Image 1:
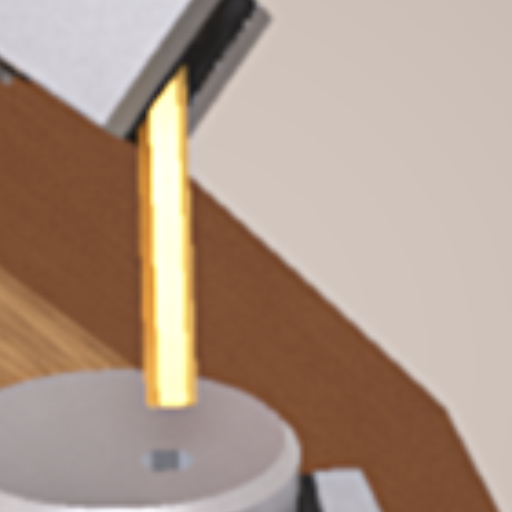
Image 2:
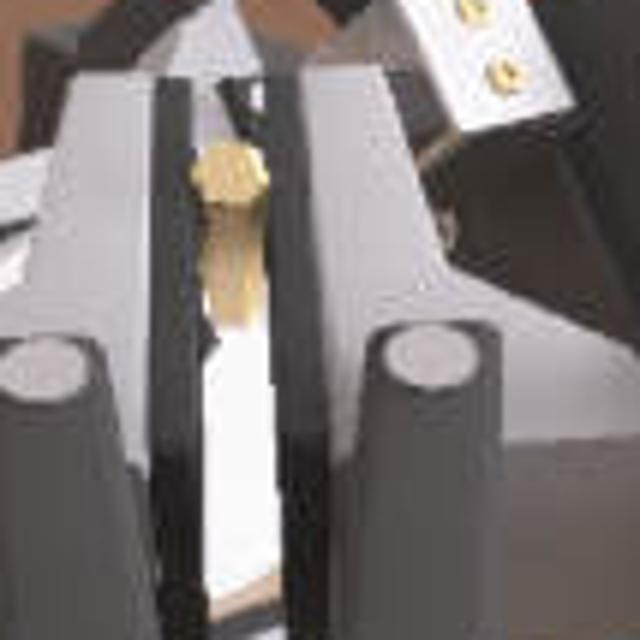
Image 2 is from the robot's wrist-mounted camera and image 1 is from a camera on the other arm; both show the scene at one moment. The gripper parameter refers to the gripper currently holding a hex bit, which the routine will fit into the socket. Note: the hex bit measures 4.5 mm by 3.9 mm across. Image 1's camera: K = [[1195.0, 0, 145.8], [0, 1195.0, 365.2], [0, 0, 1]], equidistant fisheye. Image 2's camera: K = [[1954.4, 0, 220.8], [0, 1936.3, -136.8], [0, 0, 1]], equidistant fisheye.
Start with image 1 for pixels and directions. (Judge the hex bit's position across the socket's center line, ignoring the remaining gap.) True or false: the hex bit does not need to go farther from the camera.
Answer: False

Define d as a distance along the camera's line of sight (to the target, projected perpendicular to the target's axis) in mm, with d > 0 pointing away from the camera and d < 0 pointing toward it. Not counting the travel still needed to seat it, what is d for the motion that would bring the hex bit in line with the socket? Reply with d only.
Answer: 1.7

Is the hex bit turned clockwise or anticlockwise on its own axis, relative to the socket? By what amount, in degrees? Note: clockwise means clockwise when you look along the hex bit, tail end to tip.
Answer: Hard to tell from this view: somewhere between 12 degrees clockwise and 16 degrees anticlockwise. I'd look again from closer, or from another side.

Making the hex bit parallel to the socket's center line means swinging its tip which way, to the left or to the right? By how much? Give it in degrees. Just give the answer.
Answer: left, 2 degrees

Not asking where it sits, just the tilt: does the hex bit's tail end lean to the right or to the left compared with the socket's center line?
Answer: left

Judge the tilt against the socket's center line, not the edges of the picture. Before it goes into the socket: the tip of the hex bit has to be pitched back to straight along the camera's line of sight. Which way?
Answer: Away from the lens

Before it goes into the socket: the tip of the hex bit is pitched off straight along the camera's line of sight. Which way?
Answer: Toward the lens

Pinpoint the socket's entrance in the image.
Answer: x=167, y=459

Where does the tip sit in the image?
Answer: x=171, y=406

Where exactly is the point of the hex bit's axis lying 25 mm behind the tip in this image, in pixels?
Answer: x=162, y=128

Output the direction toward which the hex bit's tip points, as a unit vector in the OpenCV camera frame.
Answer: [0.03, 1.00, -0.02]

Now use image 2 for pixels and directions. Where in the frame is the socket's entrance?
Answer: x=192, y=336

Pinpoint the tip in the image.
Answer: x=234, y=306

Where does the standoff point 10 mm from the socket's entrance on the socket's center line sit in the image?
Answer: x=233, y=298

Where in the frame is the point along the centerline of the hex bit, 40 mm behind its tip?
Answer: x=230, y=196

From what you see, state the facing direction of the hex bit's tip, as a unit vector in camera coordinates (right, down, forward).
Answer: [0.01, 0.39, 0.92]

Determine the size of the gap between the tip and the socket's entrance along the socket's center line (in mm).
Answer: 6.1 mm

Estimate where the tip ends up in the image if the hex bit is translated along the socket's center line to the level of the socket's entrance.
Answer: x=209, y=328

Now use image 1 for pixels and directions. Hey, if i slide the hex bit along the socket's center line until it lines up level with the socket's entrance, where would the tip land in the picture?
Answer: x=170, y=467
